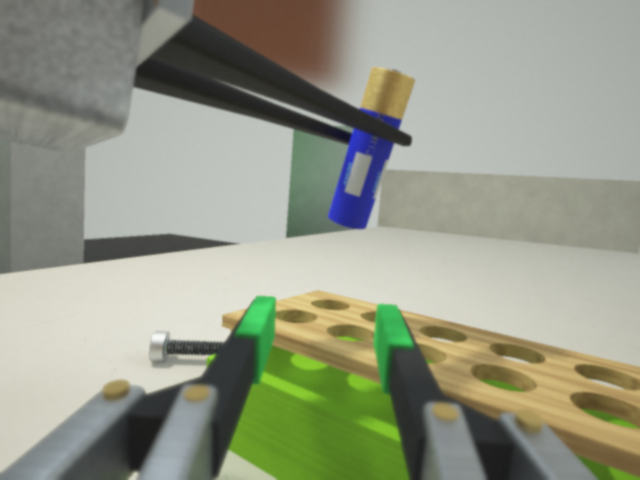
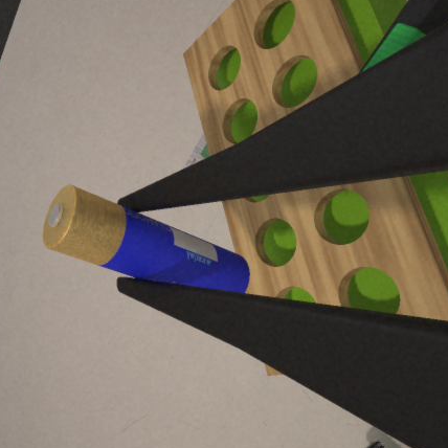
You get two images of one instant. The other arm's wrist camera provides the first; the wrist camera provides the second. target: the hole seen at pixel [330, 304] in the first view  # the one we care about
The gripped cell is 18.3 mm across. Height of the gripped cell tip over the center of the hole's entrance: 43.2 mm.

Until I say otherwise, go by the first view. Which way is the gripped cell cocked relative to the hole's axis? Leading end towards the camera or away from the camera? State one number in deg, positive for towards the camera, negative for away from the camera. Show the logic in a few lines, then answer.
If it were straight, the gripped cell would be seen about 87° from end-on
It's seen about 75° from end-on
Its tail end leans 87 - 75 = 12° towards the camera, so its leading end points away from the camera
Answer: -12

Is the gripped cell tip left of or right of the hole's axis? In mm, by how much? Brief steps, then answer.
Leading end at (347, 222), hole at (330, 304)
Gap along the axis ≈ 43.2 mm
Pushed straight in, it lands at (339, 314)
Its miss has a component of 9.3 px right
Scale that way ≈ 2.06 px/mm
Offset = 9.3 / 2.06 = 4.5 mm
Answer: right, 4.5 mm

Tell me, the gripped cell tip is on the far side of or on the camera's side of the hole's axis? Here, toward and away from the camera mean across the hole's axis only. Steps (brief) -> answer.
The first view: leading end at (347, 222), hole at (330, 304)
The second view: leading end at (228, 279), hole at (295, 312)
Let g be the gap along the axis, d the offset away from the first view's camera, and s the offset to the right in the first view
s ≈ 4.5 mm
In the first view it looks 37.7 mm out along the axis: 0.97 g + 0.26 d = 37.7
In the second view it looks -12.7 mm across the axis (down is positive): 0.59 d - 0.8 s = -12.7
Solving: g = 43.0 mm, d = -15.4 mm
Answer: camera's side

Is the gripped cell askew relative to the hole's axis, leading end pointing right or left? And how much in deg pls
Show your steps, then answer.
Leading end at (347, 222)
50 mm back along its center line: (381, 110)
If it were straight, that would be at (356, 109)
The difference has a component of 24.1 px right
At about 2.34 px/mm, that's 24.1 / 2.34 = 10.3 mm
Its tail end leans asin(10.3 / 50) = 12° that way, so its leading end points left
Answer: left, 12 degrees
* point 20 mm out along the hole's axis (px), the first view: (333, 265)
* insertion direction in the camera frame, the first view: [-0.08, 0.99, 0.11]
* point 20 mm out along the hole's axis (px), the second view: (260, 315)
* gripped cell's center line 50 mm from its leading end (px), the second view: (103, 233)
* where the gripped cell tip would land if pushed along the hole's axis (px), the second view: (310, 275)

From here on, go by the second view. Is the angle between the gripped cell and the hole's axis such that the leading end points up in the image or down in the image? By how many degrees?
down, 17 degrees
